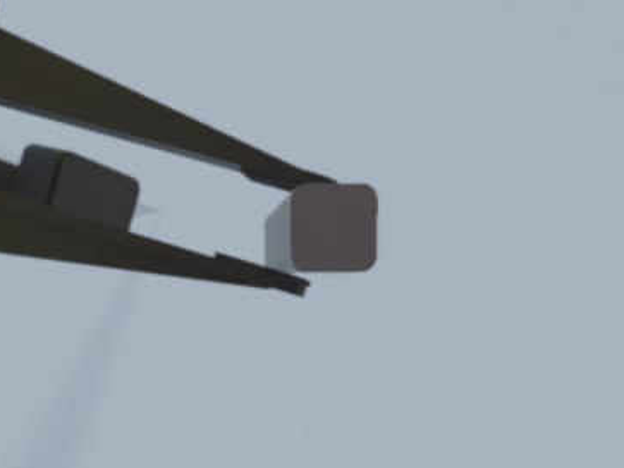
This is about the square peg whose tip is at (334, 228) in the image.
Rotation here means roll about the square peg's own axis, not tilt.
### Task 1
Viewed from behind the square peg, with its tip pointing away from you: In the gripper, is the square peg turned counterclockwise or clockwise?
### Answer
Clockwise

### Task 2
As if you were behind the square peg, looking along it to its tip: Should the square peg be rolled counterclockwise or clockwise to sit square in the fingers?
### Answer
Counterclockwise

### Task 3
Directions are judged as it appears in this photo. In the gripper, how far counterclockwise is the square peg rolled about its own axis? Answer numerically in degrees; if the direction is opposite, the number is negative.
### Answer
18.0
